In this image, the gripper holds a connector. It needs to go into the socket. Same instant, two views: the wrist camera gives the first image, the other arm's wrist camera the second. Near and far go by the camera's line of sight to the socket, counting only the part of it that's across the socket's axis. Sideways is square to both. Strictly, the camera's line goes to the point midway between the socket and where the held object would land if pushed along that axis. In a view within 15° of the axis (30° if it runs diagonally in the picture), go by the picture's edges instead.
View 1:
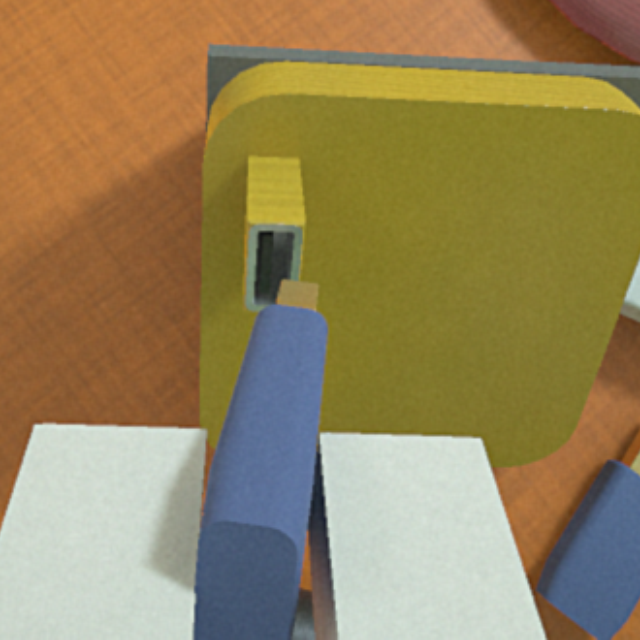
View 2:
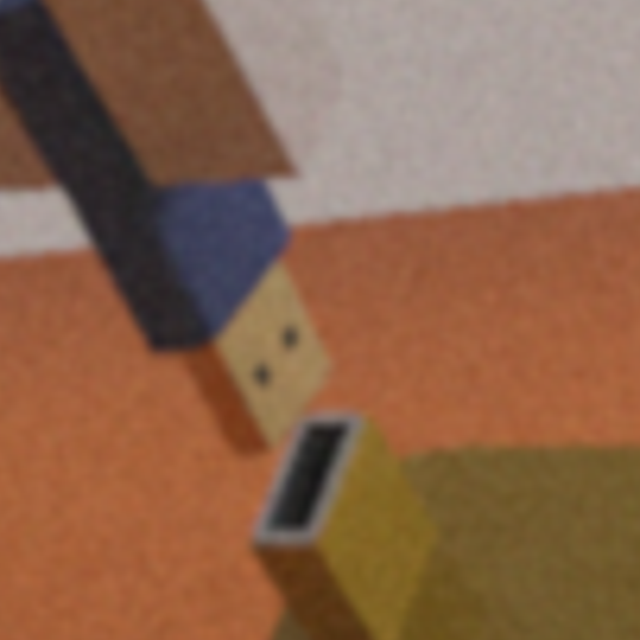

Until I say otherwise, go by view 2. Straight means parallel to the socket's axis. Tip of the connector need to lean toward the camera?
No

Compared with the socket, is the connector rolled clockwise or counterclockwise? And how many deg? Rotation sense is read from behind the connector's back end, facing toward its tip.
clockwise, 1.3°

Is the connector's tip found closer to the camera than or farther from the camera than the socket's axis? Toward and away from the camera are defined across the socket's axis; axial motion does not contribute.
closer

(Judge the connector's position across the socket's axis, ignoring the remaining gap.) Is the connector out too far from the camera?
No

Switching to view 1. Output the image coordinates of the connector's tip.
(295, 325)

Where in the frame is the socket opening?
(273, 269)

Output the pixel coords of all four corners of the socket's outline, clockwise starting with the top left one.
(257, 230), (294, 231), (288, 306), (253, 305)

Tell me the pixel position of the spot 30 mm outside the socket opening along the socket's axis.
(279, 457)

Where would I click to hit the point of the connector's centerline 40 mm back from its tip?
(246, 586)

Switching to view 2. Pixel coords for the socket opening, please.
(307, 477)

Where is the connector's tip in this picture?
(284, 415)

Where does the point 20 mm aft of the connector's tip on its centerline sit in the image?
(180, 213)

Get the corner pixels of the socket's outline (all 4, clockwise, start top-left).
(306, 423), (352, 422), (308, 532), (263, 532)

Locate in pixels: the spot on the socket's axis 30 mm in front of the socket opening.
(163, 237)

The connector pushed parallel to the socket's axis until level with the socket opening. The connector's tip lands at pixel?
(327, 487)

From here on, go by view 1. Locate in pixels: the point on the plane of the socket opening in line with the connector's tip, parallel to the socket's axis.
(292, 277)

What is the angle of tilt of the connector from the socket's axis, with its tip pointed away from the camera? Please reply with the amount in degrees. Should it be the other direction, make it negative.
15.0

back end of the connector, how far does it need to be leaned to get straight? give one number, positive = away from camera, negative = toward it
+15.0°
